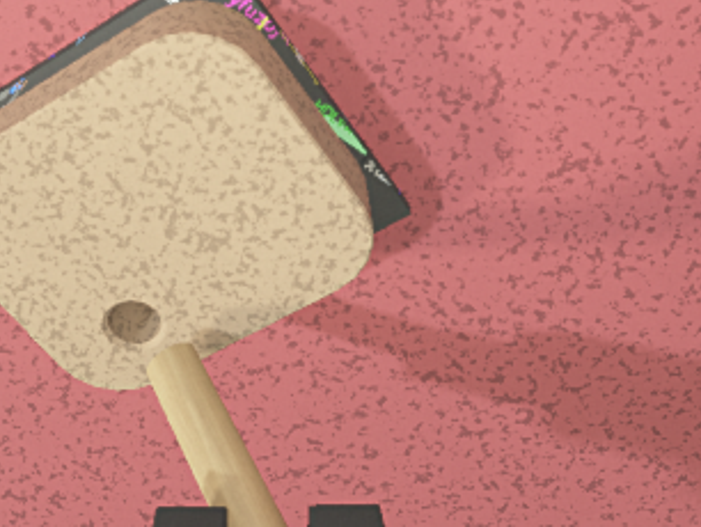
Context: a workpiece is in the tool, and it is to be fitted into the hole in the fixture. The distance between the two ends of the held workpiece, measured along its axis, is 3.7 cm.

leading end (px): (170,360)
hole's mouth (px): (133,326)
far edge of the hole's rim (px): (130,346)
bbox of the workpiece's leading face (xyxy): [146, 342, 194, 377]
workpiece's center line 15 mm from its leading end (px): (212,445)
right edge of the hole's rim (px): (160,330)
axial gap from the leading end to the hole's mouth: 4.3 mm
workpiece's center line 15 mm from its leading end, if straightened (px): (159,439)
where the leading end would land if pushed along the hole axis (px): (173,340)
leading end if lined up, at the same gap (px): (129,345)
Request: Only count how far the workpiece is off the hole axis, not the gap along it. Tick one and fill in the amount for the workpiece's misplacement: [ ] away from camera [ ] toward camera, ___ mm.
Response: Away from camera, 1.6 mm
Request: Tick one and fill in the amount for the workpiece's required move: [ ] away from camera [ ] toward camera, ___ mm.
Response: Toward camera, 1.6 mm
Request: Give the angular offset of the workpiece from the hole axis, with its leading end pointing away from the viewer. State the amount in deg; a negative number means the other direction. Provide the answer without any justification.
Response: -12
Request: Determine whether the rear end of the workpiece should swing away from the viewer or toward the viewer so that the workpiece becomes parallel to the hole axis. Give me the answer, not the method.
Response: toward
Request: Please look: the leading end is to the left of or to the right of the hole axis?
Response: right
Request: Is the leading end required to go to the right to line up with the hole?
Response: no
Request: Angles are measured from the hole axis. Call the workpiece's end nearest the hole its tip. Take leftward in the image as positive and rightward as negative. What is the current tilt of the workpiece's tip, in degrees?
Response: 33°
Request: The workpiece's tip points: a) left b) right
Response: a
